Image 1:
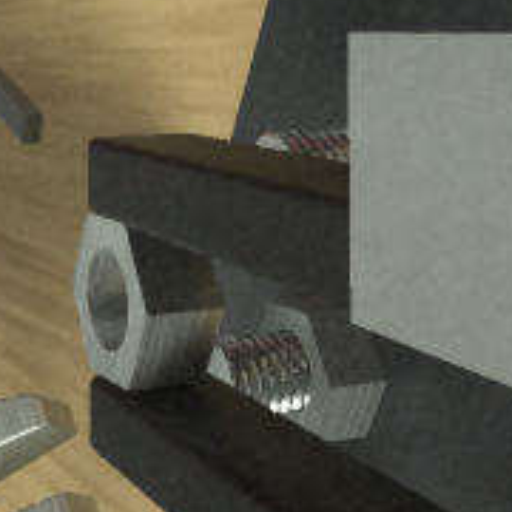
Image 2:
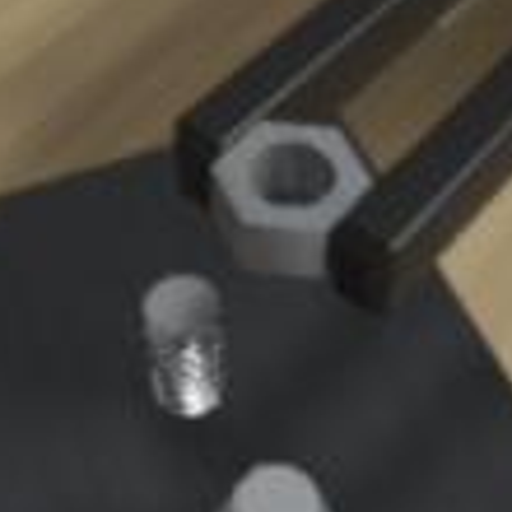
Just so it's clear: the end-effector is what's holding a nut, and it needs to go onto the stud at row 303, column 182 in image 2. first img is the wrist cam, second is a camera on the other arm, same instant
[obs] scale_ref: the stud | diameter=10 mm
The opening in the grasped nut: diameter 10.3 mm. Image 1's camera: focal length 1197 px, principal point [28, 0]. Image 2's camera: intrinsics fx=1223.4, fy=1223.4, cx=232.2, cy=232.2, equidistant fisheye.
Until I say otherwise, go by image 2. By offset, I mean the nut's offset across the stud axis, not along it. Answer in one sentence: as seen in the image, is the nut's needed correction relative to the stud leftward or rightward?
Its needed correction is leftward.

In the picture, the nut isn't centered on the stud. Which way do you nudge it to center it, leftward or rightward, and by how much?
Leftward, 13.3 mm
